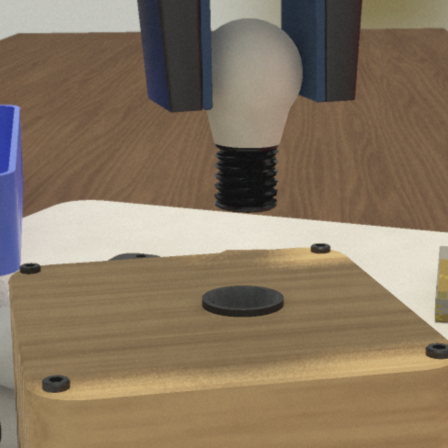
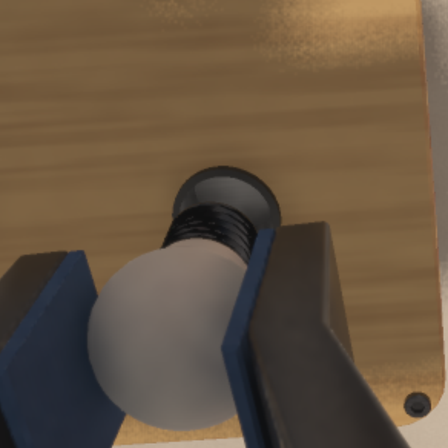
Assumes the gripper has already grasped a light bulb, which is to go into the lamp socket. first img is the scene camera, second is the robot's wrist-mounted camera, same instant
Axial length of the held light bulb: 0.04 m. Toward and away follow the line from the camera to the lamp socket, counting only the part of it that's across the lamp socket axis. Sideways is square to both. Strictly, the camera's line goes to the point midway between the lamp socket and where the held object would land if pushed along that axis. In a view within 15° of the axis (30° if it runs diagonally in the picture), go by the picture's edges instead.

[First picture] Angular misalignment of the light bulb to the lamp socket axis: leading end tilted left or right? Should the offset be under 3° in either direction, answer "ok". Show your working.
Leading end at (245, 206)
30 mm back along its center line: (248, 67)
If it were straight, that would be at (244, 67)
The difference has a component of 3.9 px right
At about 4.77 px/mm, that's 3.9 / 4.77 = 0.8 mm
Its tail end leans asin(0.8 / 30) = 2° that way, so its leading end points left
=> ok
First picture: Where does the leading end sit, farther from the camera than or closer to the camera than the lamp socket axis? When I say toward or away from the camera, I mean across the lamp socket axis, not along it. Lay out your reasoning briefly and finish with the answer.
The first picture: leading end at (245, 206), lamp socket at (242, 297)
The second picture: leading end at (214, 243), lamp socket at (226, 220)
Let g be the gap along the axis, d the offset away from the first picture's camera, and s the offset to the right in the first picture
s ≈ 0.8 mm
In the first picture it looks 19.7 mm out along the axis: 0.95 g + 0.3 d = 19.7
In the second picture it looks 3.8 mm out along the axis: 0.42 g - 0.88 d - 0.23 s = 3.8
Solving: g = 19.3 mm, d = 4.7 mm
=> farther
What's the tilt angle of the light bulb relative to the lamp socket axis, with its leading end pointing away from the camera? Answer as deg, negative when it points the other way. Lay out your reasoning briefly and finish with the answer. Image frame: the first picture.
Leading end at (245, 206)
30 mm back along its center line: (248, 67)
If it were straight, that would be at (244, 67)
The difference has a component of 0.1 px farther from the camera
At about 0.55 px/mm, that's 0.1 / 0.55 = 0.2 mm
Its tail end leans asin(0.2 / 30) = 0° that way
=> 0
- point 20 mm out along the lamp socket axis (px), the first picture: (241, 207)
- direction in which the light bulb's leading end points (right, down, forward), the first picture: [-0.01, 0.97, 0.23]
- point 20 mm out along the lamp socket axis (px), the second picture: (206, 273)
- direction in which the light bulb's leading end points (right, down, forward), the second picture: [-0.05, -0.49, 0.87]
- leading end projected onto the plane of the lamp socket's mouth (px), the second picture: (233, 194)
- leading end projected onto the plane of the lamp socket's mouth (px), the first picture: (246, 290)
